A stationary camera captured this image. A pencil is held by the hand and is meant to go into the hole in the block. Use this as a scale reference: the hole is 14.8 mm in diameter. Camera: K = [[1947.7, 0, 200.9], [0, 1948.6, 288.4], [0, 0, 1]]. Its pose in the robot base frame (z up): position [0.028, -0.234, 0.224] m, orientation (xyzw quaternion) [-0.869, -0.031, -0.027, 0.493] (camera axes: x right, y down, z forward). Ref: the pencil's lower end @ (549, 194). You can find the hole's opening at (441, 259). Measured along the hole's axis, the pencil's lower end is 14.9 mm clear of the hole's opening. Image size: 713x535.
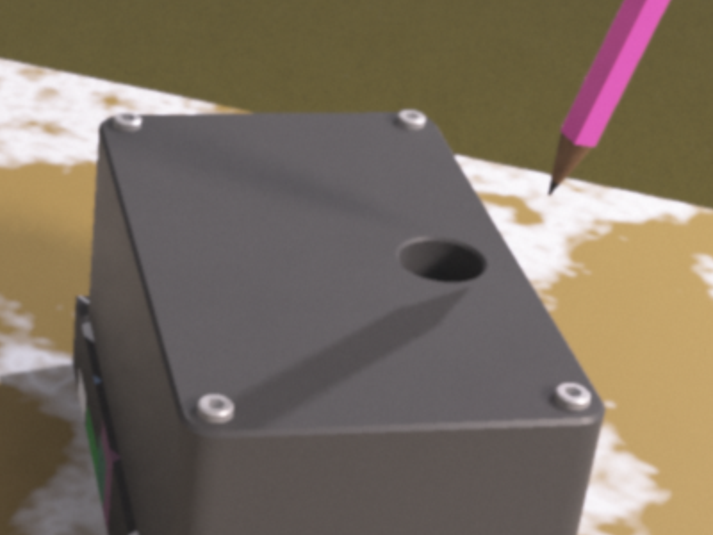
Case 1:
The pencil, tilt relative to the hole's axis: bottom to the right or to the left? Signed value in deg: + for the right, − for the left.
-13

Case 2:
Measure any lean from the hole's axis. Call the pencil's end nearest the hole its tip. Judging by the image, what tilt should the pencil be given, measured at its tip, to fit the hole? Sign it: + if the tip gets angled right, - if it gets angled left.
13°

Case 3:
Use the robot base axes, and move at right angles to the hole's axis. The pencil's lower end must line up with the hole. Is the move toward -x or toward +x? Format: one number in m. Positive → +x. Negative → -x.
-0.0161

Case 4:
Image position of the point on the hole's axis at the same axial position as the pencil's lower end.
(453, 183)

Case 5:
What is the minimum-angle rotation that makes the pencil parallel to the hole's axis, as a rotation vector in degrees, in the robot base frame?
[-10, -11, 0]

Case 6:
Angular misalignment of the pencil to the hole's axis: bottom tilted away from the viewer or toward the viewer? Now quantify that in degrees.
8° away

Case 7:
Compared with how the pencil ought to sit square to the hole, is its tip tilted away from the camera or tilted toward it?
Away from the camera

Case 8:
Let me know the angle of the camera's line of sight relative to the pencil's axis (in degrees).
57

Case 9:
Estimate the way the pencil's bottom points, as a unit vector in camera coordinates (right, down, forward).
[-0.26, 0.72, 0.64]

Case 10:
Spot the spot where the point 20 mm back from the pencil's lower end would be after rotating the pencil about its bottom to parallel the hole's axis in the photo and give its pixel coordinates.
(569, 86)

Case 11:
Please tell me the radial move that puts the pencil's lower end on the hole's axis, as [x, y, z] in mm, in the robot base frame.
[-16.1, 1.3, 0.0]

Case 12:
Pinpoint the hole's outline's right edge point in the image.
(483, 266)

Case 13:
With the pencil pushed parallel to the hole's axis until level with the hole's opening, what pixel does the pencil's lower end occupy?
(534, 270)
